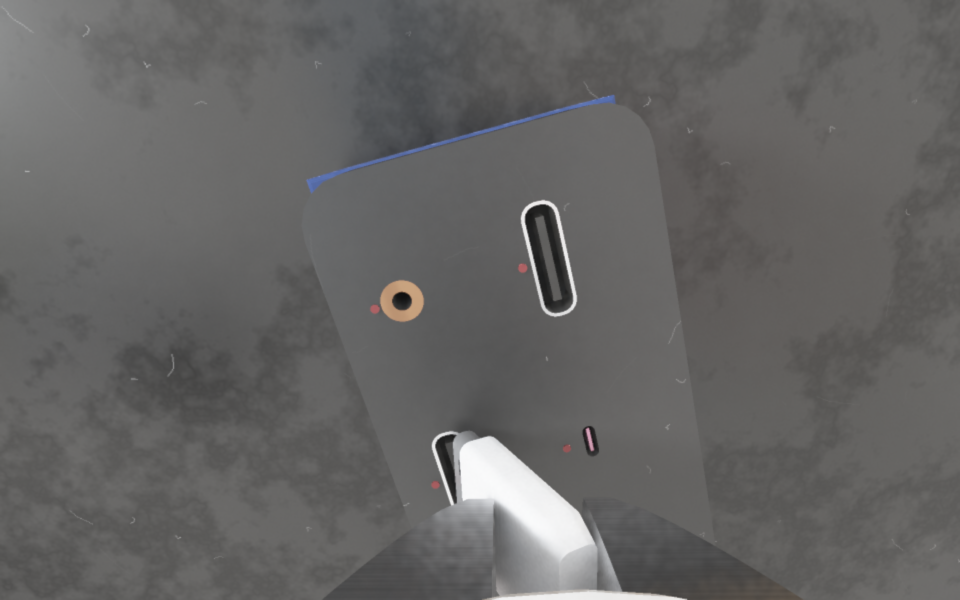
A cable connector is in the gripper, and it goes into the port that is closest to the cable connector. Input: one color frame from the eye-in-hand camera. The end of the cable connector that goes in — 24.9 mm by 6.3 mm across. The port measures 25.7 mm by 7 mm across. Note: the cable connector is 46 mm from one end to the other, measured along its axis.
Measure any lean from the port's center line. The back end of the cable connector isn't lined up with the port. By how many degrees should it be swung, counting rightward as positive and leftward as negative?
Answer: -21.3°

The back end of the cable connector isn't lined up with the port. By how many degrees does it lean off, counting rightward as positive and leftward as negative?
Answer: +21.3°

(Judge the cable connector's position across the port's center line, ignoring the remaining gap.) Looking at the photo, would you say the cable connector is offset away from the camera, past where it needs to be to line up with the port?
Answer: No

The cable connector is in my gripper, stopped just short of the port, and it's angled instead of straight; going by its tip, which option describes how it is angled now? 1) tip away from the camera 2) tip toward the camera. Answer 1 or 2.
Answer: 1

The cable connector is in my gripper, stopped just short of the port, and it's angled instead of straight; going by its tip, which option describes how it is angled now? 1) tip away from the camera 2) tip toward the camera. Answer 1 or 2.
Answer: 1

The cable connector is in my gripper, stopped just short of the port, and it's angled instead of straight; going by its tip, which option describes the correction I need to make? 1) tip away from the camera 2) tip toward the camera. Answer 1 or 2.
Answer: 2

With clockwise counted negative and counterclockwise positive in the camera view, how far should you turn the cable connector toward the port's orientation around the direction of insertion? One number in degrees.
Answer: +12.9°

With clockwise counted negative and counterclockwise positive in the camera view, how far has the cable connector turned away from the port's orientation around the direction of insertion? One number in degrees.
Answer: -12.9°

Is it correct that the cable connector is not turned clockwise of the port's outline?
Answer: No

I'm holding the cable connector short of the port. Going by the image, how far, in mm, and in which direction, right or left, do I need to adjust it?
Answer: 1.9 mm, left

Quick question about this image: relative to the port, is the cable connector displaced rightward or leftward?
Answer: It's displaced rightward.

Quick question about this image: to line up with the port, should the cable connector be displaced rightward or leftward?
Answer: It should be displaced leftward.
